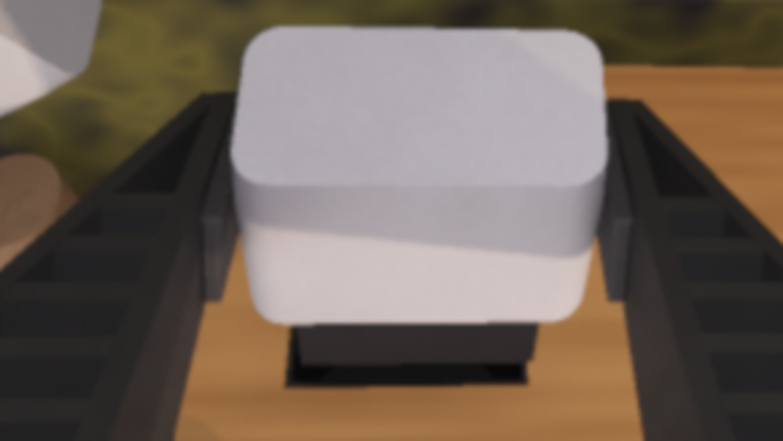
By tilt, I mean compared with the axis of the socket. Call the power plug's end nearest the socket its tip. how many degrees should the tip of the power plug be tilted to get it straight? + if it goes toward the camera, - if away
+2°
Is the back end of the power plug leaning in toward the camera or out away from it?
toward
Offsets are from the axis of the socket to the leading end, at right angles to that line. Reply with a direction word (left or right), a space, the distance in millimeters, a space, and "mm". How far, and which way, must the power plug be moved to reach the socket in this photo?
left 1 mm
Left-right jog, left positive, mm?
1 mm
